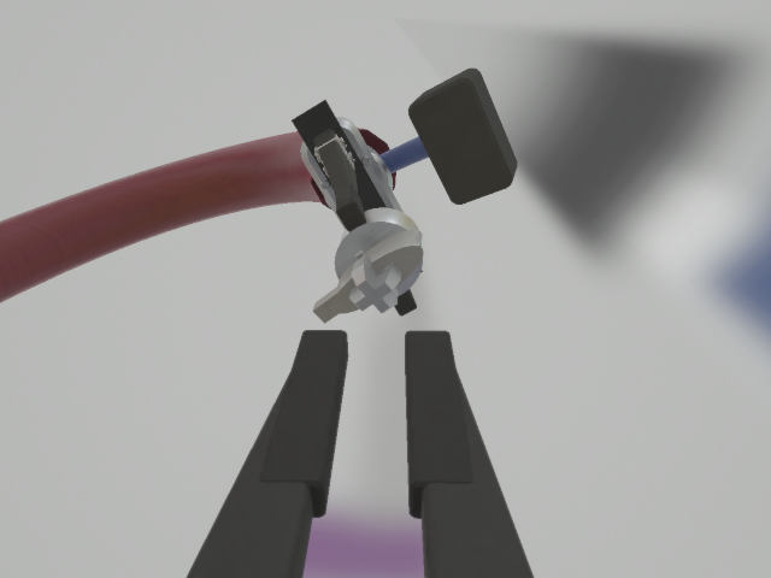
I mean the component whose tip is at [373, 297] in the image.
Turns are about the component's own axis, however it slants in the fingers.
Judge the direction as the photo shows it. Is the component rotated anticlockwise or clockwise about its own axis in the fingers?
Anticlockwise
